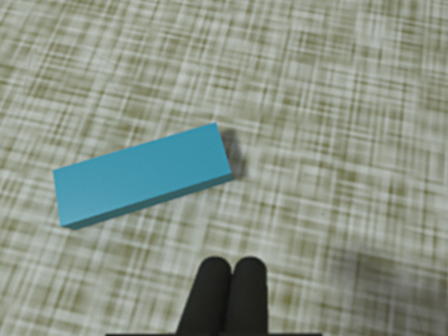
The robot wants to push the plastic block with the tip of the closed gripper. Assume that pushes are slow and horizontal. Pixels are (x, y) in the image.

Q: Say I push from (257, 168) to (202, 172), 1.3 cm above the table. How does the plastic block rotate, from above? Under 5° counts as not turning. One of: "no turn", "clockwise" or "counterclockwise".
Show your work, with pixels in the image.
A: In the image, it goes mostly left.
The center of mass is at (146, 175).
The push's line passes through the center of mass.
Pushing left, through the center of mass, slides it with almost no turn.
Answer: no turn
